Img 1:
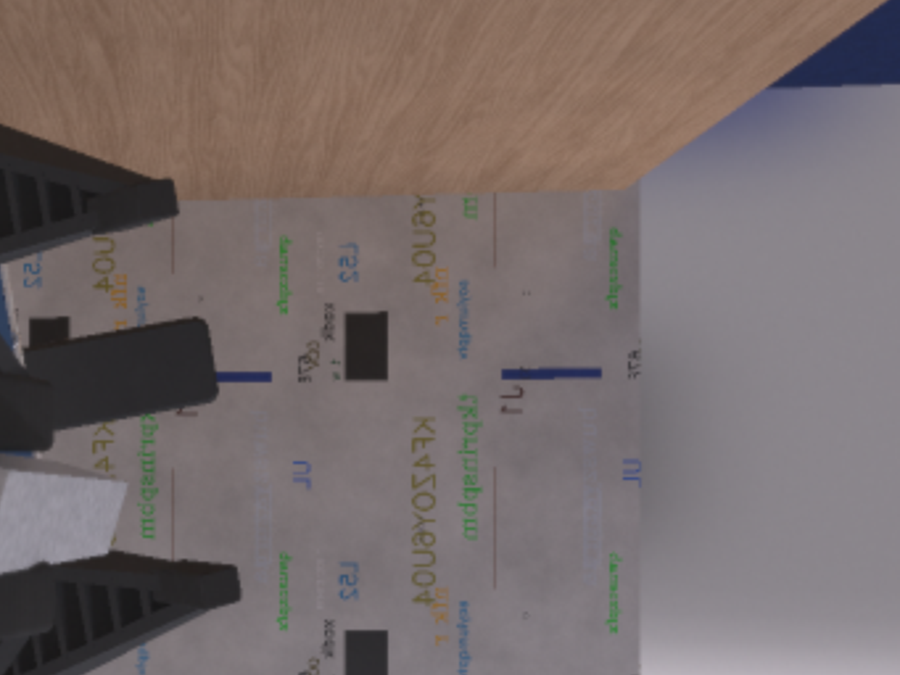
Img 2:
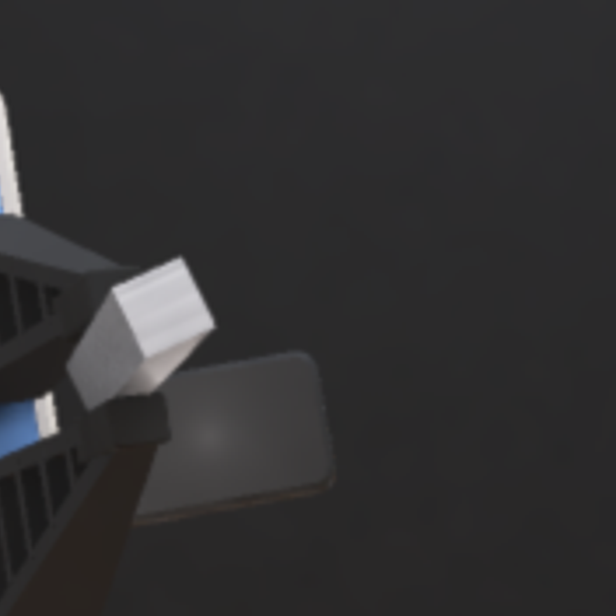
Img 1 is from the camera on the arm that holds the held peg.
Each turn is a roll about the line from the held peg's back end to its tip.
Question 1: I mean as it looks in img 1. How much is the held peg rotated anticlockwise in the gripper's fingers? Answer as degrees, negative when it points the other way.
-16
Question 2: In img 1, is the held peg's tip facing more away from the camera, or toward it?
away
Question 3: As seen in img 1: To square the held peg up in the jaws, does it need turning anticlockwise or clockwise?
anticlockwise
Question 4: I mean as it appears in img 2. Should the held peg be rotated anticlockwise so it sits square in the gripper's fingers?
no
